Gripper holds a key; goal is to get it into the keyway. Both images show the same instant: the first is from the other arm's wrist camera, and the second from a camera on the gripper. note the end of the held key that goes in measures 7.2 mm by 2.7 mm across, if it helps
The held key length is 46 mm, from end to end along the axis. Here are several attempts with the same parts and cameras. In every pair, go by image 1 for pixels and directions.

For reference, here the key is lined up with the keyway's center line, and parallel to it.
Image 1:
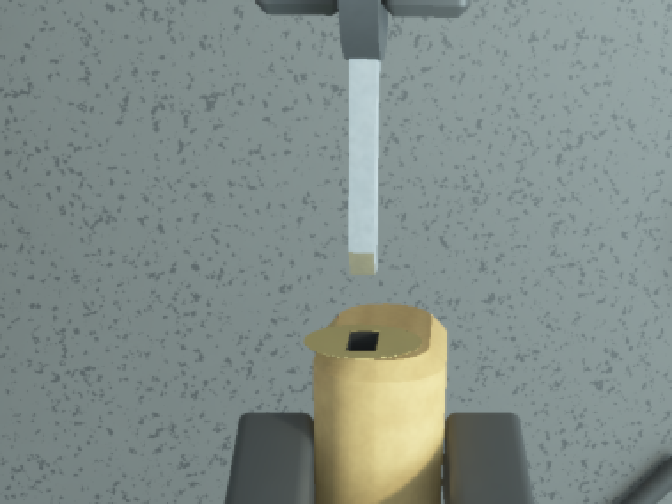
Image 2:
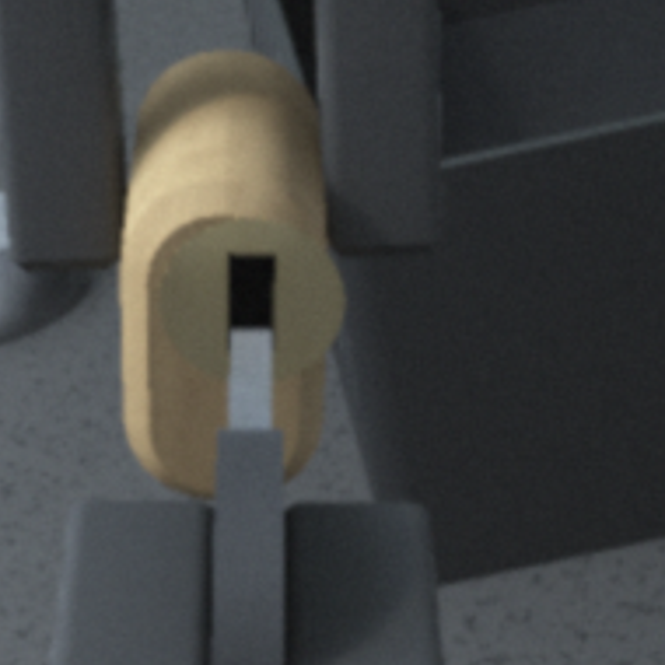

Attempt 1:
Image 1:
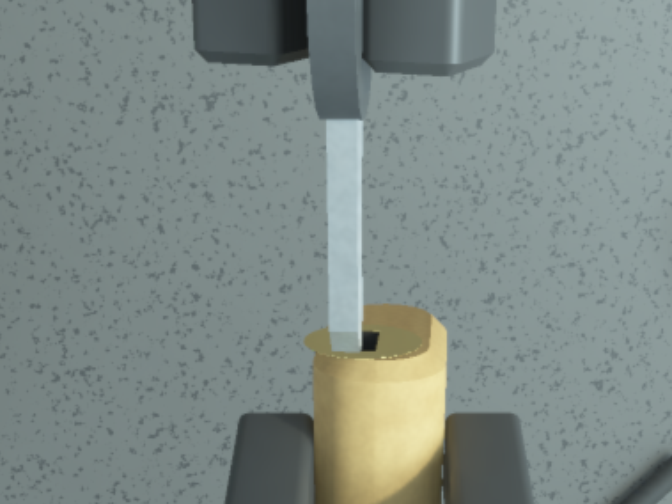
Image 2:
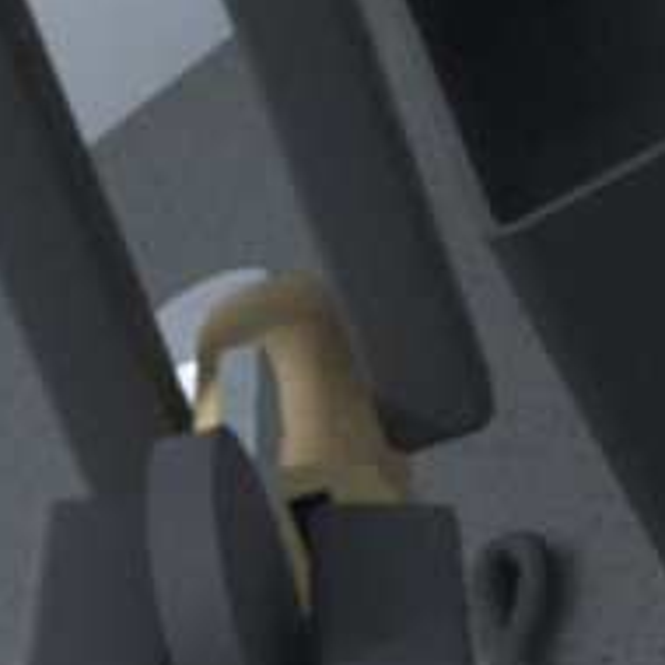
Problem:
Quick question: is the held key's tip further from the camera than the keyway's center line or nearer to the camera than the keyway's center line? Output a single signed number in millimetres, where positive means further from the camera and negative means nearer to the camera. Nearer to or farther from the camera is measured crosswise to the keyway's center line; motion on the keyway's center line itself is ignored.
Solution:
-17.5
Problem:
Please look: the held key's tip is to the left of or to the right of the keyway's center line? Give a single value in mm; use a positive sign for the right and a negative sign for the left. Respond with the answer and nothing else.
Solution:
-1.6
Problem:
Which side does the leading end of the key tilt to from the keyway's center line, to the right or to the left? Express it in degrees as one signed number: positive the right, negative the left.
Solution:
1
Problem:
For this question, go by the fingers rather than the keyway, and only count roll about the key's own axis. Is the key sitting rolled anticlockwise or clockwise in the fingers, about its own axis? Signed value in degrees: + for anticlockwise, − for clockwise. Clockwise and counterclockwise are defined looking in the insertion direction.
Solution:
18
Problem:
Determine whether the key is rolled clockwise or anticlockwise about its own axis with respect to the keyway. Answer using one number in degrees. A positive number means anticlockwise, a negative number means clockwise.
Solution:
0
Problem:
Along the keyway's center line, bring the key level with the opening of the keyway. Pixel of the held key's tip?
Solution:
(346, 392)

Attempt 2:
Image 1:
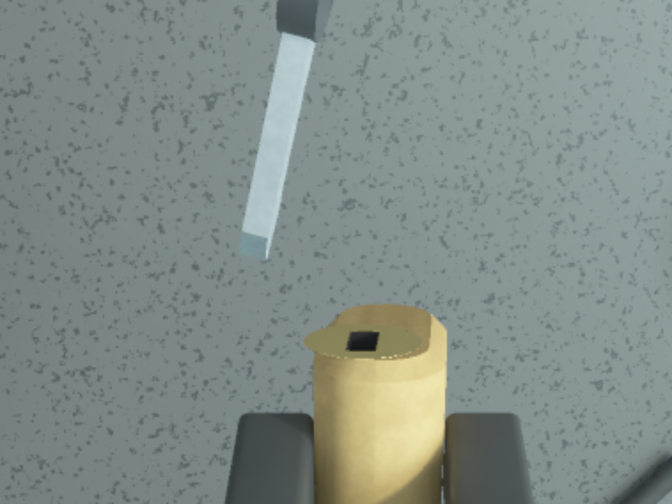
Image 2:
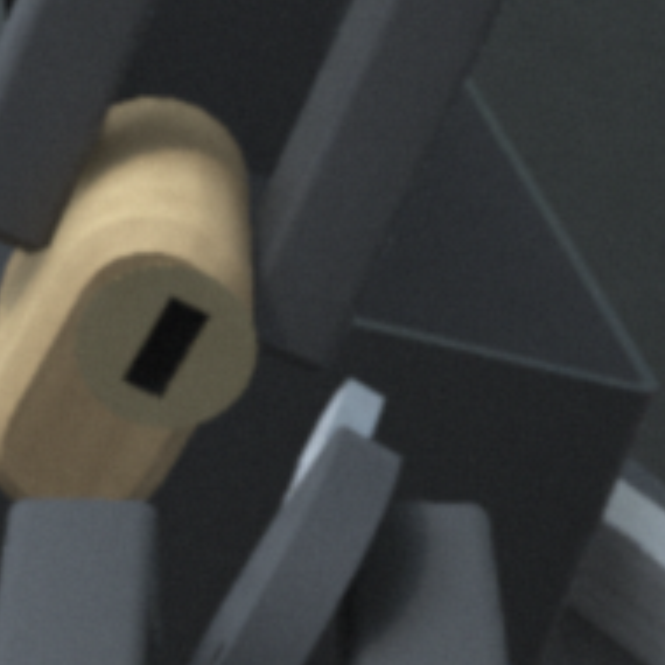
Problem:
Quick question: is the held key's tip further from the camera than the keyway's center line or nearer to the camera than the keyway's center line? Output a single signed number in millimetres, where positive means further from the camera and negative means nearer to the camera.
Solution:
-5.0
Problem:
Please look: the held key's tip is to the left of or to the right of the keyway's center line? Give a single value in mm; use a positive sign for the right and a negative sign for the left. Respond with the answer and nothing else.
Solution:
-11.6
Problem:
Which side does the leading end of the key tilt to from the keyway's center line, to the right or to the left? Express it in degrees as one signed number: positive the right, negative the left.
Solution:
-13
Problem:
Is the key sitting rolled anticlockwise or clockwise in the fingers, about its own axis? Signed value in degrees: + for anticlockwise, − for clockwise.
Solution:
-28
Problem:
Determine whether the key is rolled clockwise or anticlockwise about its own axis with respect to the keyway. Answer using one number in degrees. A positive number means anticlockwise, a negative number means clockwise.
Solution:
1
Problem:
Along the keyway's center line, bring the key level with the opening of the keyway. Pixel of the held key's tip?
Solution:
(256, 355)

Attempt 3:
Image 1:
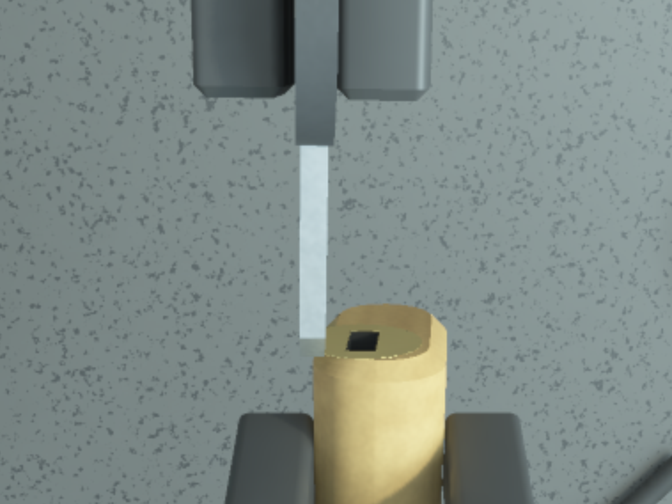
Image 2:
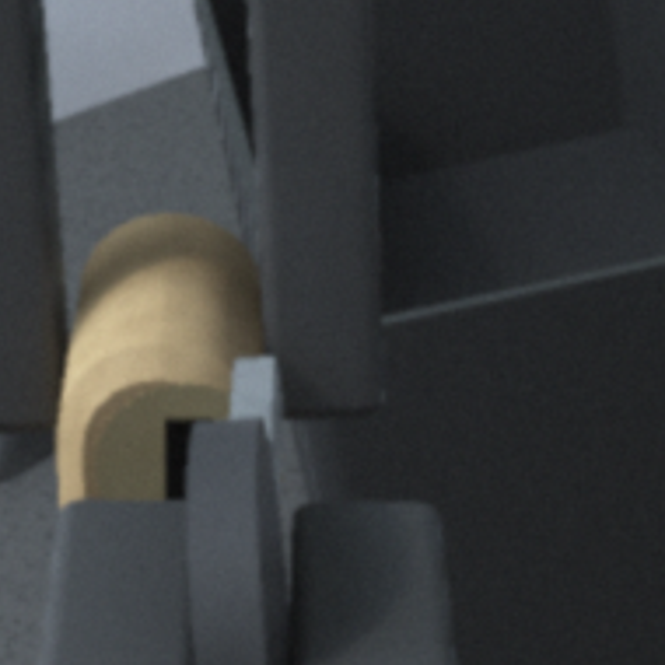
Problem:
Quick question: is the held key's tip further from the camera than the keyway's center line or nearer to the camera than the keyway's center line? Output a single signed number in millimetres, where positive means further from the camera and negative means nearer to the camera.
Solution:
-6.0
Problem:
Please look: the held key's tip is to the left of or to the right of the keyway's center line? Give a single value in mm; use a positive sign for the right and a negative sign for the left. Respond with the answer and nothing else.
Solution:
-5.6
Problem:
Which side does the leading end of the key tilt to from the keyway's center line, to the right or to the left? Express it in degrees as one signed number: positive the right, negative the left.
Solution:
-1
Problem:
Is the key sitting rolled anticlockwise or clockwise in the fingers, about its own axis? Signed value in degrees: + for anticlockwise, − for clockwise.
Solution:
7
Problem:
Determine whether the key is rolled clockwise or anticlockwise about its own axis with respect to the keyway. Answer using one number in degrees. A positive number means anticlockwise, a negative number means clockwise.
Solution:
7
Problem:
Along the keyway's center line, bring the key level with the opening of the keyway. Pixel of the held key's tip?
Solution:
(311, 357)

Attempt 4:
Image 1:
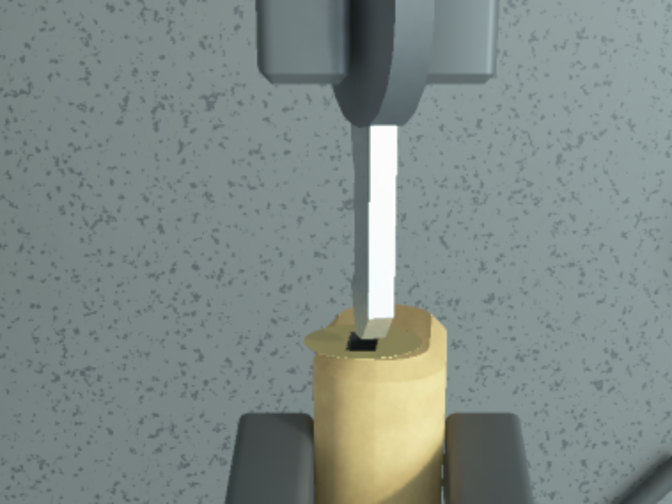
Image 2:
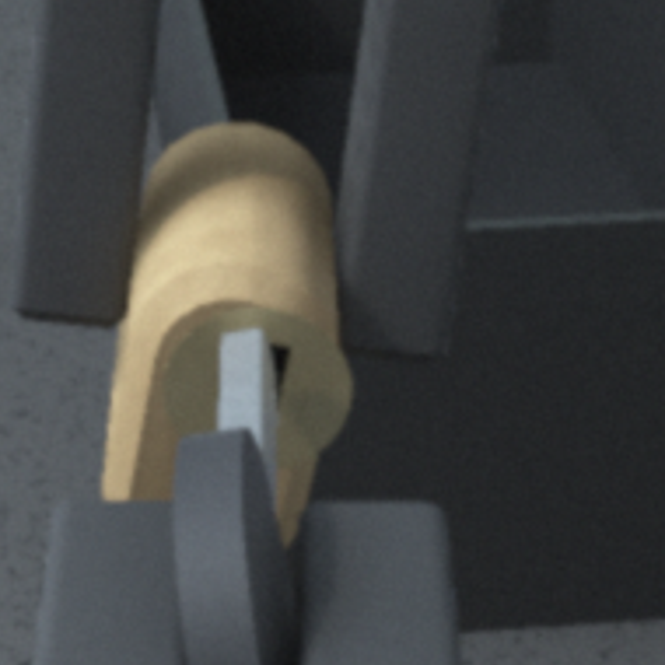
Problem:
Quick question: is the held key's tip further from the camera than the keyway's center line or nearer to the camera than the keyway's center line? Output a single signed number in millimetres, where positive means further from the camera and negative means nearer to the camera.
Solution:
-3.7
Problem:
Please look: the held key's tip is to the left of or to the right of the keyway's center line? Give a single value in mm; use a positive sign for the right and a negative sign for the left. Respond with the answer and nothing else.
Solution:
0.8
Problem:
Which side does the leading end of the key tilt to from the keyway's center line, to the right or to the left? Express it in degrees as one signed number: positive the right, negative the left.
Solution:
0
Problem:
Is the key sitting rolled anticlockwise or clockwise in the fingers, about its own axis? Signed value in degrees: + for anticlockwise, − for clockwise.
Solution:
11
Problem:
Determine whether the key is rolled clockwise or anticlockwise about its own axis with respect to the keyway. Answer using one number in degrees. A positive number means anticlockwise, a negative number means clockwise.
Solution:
21
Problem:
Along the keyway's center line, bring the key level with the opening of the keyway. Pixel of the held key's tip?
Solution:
(370, 351)

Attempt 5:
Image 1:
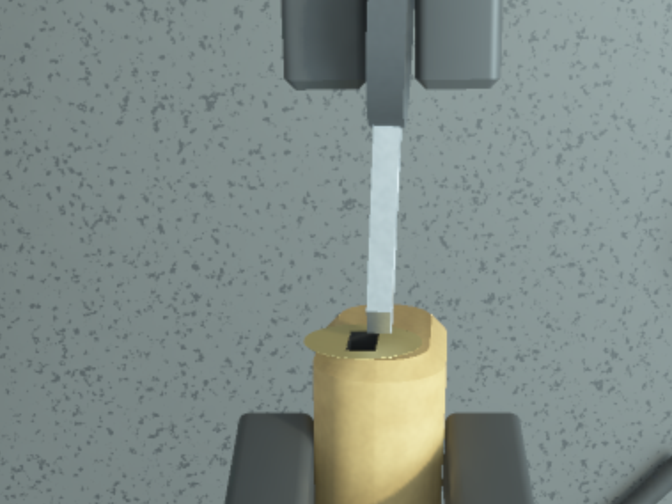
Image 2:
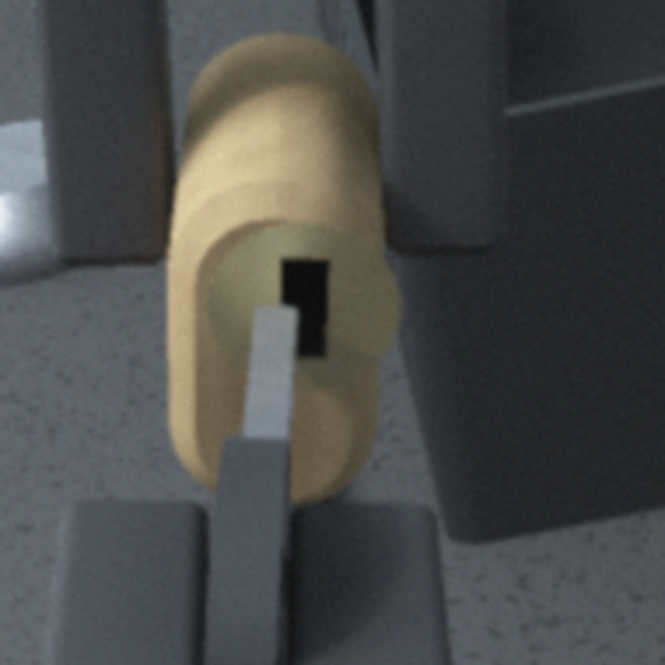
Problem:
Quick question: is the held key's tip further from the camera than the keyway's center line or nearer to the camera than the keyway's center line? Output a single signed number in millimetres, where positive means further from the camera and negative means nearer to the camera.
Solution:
0.9
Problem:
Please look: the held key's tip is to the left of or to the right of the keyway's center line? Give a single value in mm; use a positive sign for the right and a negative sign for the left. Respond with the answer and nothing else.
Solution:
1.8
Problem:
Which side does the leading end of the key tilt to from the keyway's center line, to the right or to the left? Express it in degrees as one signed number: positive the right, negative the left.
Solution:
-2
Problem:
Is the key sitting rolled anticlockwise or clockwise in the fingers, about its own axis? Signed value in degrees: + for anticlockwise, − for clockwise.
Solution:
0
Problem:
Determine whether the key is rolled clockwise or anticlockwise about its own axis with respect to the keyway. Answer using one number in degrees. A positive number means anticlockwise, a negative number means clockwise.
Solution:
0
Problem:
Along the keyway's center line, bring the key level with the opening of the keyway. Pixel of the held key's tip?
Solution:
(379, 339)
